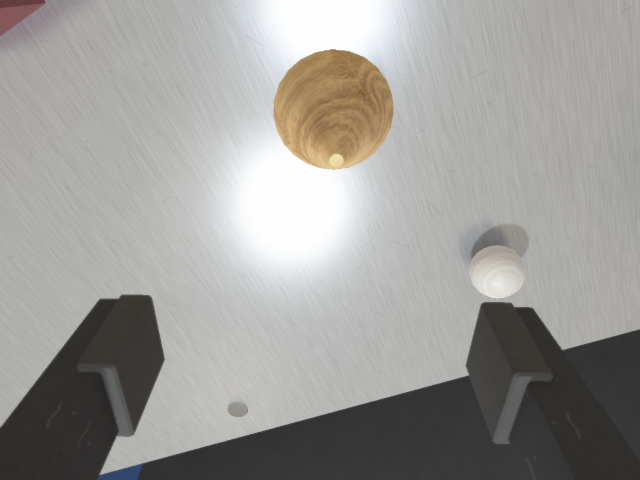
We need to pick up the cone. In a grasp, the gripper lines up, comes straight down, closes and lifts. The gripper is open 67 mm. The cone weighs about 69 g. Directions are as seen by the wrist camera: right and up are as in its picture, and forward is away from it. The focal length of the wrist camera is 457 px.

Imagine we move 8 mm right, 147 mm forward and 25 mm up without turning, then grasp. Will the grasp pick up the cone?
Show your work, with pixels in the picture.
Open fingertips: (270, 228) and (396, 230)
Their height above the table: 59 mm
Way in: clear.
Between the pads: nothing. They close 27 mm to the side of it.
Answer: No

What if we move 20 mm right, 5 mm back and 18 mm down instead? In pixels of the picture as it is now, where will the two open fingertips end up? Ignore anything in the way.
(247, 424) and (578, 430)

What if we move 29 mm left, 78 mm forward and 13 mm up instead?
(154, 256) and (329, 260)

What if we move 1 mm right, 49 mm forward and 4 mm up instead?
(214, 285) and (423, 290)

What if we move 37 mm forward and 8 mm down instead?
(204, 331) and (430, 335)

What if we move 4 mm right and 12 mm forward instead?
(194, 319) and (473, 325)

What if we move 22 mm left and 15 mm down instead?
(54, 398) and (367, 404)
